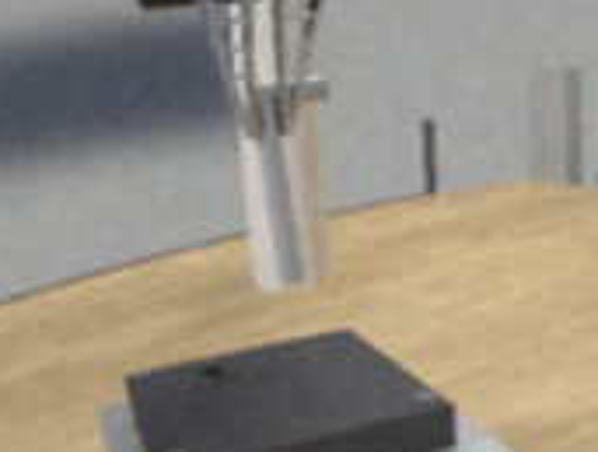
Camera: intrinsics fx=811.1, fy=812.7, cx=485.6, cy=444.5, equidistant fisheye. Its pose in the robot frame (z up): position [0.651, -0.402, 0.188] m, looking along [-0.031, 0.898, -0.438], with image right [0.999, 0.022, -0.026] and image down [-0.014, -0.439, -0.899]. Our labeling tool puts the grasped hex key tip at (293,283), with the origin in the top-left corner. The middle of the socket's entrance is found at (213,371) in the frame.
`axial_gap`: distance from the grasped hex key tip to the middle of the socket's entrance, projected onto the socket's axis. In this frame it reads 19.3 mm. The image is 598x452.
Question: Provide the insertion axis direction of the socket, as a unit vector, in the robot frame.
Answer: [0.00, 0.00, -1.00]
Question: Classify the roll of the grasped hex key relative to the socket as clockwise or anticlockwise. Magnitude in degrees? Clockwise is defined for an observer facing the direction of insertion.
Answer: Unclear from this view: probably between 13 degrees clockwise and 47 degrees anticlockwise. I'd look again from closer, or from another side.
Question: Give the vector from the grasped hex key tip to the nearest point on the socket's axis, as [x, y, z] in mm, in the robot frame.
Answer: [-21.3, -20.3, 0.0]
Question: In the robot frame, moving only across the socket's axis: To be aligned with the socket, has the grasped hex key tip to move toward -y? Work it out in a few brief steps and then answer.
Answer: Move to the right ≈ -26.6 mm, along [0.95, 0.32, 0.00]
Move away from the viewer ≈ -12.4 mm, along [-0.32, 0.95, 0.00]
y: -26.6 × 0.32 + -12.4 × 0.95 = -20.3 mm
Final answer: yes
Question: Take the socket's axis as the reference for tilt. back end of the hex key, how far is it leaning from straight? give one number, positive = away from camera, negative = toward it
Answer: +14°
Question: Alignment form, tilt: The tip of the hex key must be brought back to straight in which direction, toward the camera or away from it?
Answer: The tip must be brought back 14° away from the camera.
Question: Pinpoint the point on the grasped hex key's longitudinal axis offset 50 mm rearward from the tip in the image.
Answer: (265,120)
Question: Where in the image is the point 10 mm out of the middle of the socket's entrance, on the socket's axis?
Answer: (208,338)
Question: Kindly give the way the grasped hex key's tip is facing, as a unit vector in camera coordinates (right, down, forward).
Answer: [0.16, 0.96, 0.23]
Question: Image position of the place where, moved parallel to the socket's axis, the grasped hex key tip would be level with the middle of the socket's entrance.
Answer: (300,344)
